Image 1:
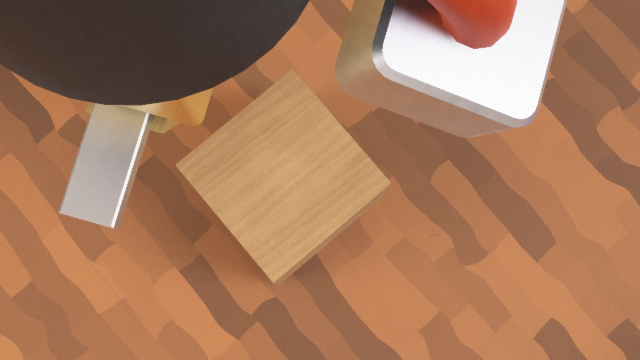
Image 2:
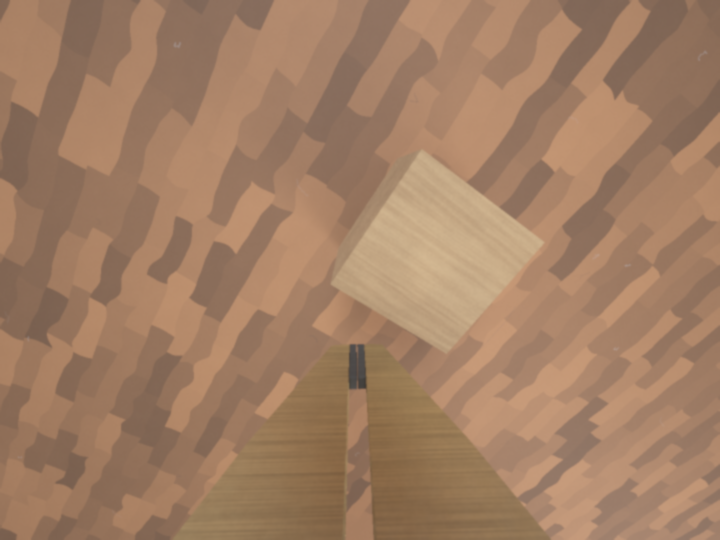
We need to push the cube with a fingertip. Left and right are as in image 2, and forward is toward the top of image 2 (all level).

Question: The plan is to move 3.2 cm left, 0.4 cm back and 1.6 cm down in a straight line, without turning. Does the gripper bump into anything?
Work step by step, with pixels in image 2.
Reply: Path of the gripper's tip: (356, 349) to (277, 335)
Height above the table: 4.7 cm to 3.1 cm
Nothing is in the way.
Answer: No.
